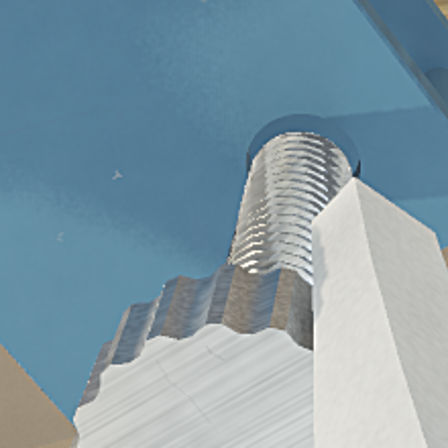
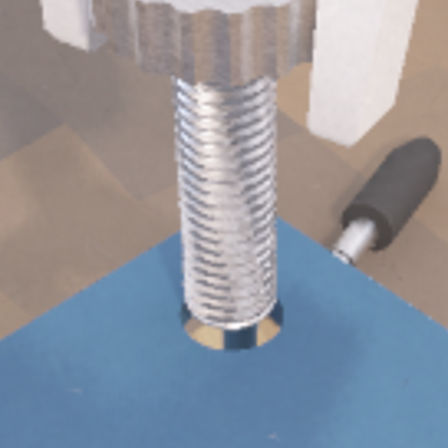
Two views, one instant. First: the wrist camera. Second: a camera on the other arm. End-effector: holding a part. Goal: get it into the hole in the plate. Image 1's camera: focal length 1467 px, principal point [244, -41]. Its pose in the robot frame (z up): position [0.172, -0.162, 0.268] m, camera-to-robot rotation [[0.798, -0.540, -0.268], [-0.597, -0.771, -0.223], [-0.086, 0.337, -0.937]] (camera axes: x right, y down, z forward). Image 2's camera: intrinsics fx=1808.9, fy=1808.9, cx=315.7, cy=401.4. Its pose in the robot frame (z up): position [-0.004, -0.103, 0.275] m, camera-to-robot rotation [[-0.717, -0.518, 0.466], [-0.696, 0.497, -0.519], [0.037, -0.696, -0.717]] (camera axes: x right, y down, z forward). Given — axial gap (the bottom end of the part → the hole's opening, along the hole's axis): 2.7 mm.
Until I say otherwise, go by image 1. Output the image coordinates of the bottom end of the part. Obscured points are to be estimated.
[302, 175]
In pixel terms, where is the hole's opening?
[302, 165]
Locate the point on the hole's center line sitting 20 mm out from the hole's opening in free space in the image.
[293, 256]
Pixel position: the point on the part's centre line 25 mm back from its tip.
[280, 288]
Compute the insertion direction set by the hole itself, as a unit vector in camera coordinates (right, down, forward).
[0.09, -0.34, 0.94]
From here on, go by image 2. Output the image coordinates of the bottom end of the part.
[230, 298]
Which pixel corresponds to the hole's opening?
[232, 314]
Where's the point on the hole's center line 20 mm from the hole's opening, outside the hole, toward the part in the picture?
[232, 193]
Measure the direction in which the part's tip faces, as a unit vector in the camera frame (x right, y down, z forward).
[-0.01, 0.67, 0.75]
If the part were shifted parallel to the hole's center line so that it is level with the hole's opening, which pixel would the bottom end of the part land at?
[230, 314]
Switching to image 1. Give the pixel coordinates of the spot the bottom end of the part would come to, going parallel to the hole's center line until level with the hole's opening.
[303, 164]
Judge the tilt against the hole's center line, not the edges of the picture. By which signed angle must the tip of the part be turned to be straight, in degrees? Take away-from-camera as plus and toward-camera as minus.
-2°
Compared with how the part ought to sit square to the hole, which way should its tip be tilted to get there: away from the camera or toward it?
Toward it
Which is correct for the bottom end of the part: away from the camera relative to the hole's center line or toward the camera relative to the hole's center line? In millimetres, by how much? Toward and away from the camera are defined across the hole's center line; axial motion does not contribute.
0.2 mm toward
